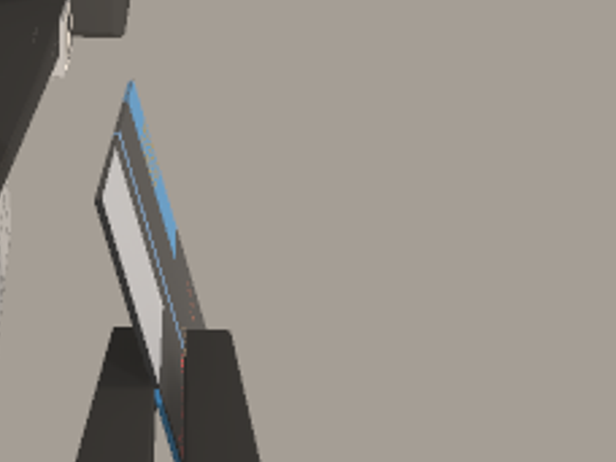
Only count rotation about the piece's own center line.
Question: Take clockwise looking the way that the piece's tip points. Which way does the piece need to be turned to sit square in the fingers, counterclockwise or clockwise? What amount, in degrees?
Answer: 17 deg clockwise

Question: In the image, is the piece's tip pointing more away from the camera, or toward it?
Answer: Away

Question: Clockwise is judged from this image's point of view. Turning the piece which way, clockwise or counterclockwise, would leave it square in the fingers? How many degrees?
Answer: 17 deg clockwise

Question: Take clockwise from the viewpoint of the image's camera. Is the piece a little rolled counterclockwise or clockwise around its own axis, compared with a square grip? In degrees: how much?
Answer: 17 deg counterclockwise
